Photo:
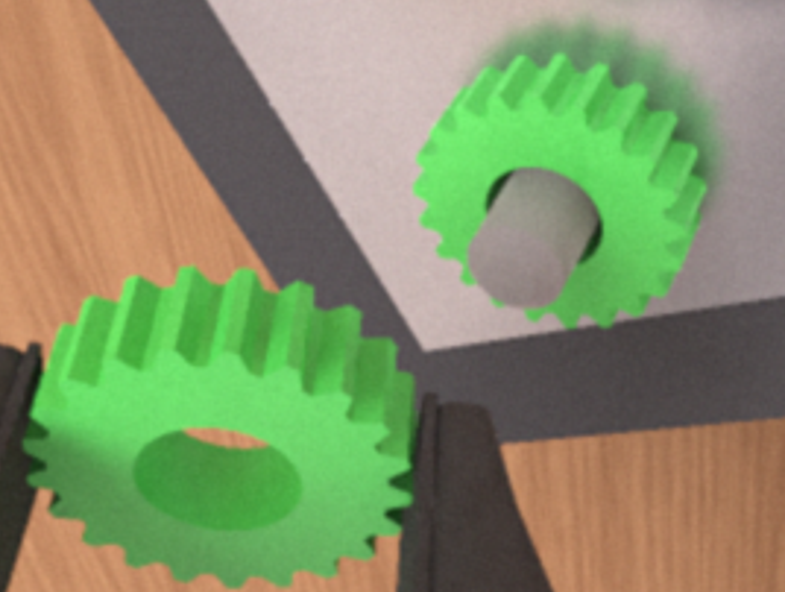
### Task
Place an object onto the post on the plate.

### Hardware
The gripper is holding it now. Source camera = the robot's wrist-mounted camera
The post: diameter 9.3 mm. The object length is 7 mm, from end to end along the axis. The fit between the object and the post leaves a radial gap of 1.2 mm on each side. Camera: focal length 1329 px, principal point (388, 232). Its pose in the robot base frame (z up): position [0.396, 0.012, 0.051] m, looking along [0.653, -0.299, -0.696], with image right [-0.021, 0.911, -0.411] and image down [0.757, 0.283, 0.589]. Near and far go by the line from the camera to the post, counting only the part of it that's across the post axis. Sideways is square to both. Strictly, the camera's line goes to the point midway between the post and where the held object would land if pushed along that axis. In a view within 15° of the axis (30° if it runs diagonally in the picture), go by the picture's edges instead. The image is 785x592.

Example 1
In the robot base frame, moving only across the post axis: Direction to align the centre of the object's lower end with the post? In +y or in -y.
+y

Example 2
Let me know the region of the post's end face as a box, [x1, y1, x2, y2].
[479, 258, 535, 306]

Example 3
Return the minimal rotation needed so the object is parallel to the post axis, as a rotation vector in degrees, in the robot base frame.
[21, -2, 0]

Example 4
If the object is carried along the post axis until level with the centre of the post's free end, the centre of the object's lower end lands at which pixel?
(392, 179)

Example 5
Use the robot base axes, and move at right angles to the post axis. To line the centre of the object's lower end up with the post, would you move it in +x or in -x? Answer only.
+x

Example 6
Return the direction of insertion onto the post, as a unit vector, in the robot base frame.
[0.00, 0.00, -1.00]

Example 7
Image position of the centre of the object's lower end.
(233, 397)

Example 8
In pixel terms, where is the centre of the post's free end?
(506, 282)

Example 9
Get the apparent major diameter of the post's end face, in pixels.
60 px

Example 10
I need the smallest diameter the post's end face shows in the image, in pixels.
42 px

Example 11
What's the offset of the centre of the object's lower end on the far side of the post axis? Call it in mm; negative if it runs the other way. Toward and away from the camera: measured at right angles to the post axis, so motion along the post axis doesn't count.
-3

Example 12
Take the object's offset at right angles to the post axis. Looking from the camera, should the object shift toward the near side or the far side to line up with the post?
Far side

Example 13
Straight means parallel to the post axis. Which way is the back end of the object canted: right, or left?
It's canted right.

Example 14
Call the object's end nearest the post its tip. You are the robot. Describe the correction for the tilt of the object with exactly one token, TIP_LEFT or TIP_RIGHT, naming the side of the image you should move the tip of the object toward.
TIP_RIGHT
